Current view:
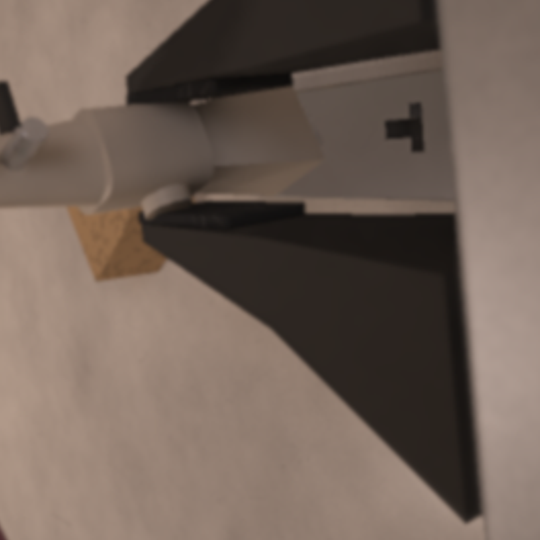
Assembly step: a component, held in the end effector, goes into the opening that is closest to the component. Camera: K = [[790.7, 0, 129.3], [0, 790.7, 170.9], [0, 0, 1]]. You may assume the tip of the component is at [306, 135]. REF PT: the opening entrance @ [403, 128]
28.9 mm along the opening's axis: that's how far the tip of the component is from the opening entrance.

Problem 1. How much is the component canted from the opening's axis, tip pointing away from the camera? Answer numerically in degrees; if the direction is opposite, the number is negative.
+3
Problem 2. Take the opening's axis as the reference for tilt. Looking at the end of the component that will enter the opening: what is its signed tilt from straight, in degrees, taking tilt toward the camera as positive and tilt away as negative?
-3°
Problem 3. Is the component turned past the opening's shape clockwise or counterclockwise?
counterclockwise
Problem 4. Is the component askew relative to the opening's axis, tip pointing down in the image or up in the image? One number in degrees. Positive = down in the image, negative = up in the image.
-2
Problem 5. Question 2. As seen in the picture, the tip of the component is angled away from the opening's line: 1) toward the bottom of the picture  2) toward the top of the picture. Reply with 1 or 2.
2
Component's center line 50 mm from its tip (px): [101, 160]
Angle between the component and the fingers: 90°
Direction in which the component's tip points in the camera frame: [0.85, -0.11, 0.52]
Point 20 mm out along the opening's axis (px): [337, 132]
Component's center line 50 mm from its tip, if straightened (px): [93, 149]
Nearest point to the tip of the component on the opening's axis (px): [305, 135]
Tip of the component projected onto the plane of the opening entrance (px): [404, 129]
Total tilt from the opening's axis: 4°
